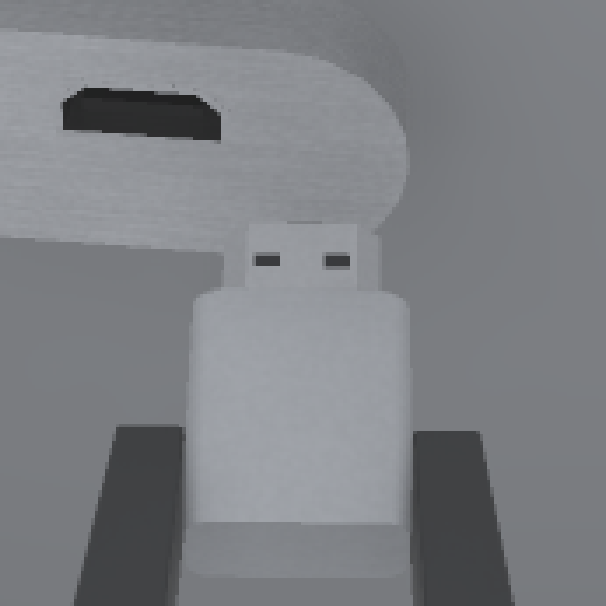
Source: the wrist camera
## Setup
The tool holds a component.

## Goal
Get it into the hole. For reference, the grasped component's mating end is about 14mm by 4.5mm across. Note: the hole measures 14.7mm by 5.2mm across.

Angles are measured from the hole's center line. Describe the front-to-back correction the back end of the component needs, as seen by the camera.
Leaning toward the camera

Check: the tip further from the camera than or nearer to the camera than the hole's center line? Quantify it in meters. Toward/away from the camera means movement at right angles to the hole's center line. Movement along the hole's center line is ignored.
further, 0.0044 m

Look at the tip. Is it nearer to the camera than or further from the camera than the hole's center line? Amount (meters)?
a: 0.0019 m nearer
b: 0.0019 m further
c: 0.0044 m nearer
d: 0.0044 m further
d

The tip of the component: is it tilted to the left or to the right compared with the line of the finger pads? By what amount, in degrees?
0°

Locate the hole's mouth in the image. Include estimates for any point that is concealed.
(141, 113)

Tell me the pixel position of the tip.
(302, 235)

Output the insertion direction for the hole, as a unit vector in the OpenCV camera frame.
[0.04, -0.62, 0.78]

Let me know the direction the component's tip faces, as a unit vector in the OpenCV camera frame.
[-0.01, -0.79, 0.61]

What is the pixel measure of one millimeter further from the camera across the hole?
8.6

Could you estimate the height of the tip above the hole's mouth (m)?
0.0082 m

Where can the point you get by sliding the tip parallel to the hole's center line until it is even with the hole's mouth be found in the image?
(308, 179)

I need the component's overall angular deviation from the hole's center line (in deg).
14°
